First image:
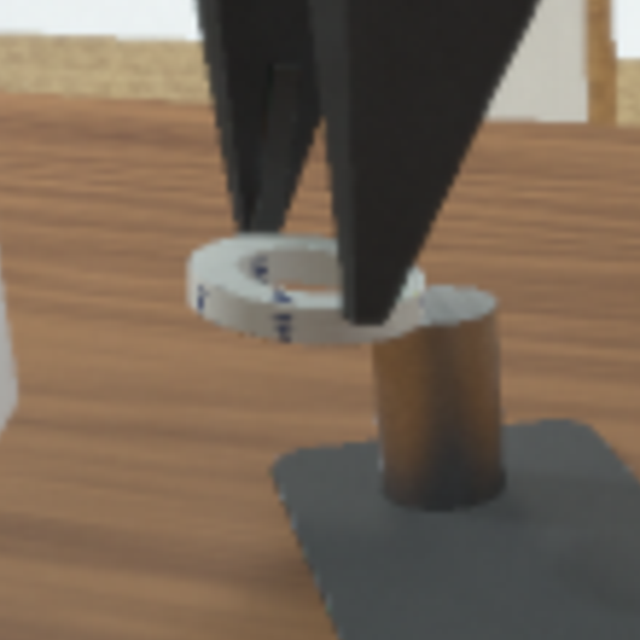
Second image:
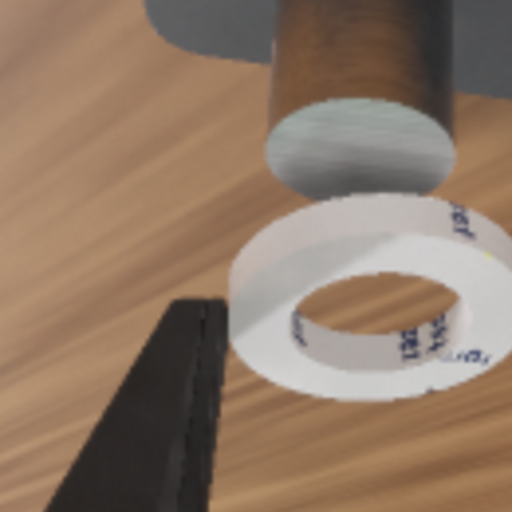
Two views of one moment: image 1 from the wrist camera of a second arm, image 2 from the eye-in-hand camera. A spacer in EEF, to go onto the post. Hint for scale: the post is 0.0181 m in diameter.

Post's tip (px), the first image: [433, 304]
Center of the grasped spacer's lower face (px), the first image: [305, 306]
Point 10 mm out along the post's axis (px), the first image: [430, 236]
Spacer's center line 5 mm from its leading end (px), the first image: [308, 271]
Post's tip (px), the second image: [360, 157]
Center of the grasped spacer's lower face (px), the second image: [376, 286]
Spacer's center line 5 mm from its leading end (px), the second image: [379, 324]
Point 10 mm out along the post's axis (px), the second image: [358, 248]
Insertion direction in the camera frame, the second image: [0.00, -0.90, 0.44]
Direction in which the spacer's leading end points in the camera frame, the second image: [-0.07, -0.84, 0.54]
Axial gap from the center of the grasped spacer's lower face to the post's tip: 3 mm
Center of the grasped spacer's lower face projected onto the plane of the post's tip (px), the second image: [377, 260]
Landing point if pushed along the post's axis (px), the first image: [306, 329]
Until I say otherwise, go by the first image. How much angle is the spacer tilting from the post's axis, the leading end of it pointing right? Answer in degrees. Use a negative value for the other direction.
-8
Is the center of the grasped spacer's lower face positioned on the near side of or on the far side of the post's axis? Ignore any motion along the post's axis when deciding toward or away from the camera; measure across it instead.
Near side
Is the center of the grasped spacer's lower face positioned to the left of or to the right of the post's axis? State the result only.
Left
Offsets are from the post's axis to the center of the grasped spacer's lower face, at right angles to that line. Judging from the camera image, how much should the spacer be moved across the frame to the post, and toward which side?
18 mm toward the right
